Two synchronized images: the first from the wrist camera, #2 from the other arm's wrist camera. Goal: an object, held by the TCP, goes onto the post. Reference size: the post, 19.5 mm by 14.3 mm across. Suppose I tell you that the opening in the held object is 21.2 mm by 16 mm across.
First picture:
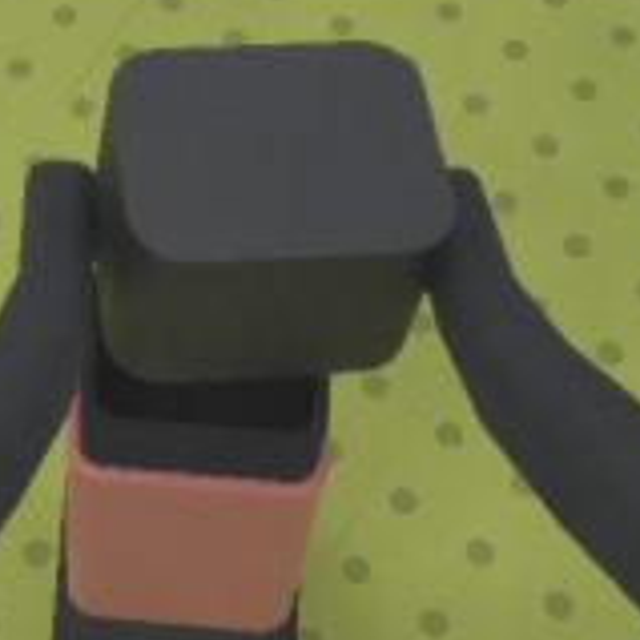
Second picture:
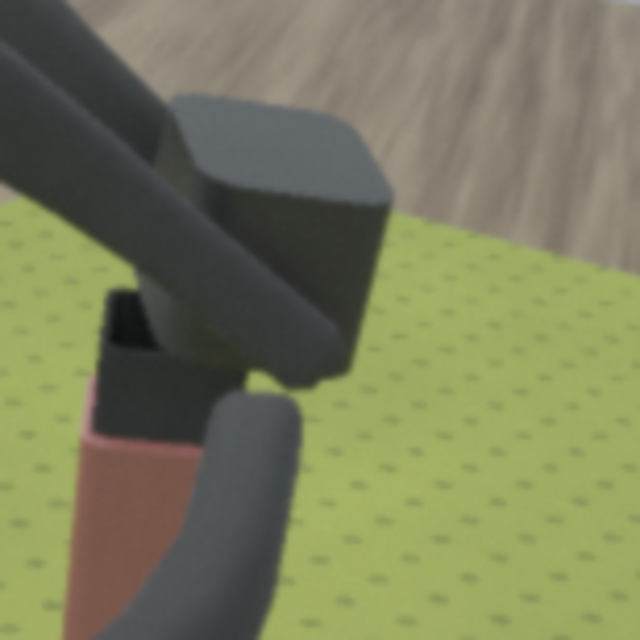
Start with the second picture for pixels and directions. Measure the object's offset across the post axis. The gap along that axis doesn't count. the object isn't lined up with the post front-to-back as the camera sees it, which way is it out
forward, toward the camera
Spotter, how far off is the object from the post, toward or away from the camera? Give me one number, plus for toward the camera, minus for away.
+2.5 mm
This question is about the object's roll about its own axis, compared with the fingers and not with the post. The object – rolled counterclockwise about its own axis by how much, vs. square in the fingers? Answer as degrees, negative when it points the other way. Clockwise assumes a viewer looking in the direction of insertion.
+7.4
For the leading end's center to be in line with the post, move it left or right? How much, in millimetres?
6.0 mm left
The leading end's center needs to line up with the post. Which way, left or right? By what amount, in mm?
6.0 mm left
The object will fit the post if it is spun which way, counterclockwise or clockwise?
clockwise
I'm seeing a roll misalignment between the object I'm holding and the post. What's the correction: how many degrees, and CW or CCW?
10.9° CW
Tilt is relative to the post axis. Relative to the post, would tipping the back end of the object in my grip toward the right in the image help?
No
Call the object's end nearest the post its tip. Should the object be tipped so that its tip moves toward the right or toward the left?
Its tip should move toward the right.
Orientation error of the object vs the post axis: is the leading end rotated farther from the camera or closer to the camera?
farther
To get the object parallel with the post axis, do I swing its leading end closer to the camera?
yes
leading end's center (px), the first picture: (244,273)
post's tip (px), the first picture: (205,349)
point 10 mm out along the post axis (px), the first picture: (212,296)
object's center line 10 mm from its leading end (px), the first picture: (263,205)
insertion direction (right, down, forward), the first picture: [0.04, 0.54, 0.84]
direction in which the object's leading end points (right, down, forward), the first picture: [-0.05, 0.62, 0.78]
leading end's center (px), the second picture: (239,319)
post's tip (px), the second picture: (176,323)
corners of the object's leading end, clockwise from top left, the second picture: (126,257), (309,280), (360,386), (162,363)
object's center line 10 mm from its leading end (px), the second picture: (262,223)
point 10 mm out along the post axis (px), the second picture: (186,224)
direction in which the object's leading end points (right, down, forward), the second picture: [-0.23, 0.92, 0.32]
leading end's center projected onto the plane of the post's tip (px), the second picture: (237,338)
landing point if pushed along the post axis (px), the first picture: (243,283)
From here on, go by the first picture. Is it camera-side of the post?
No.
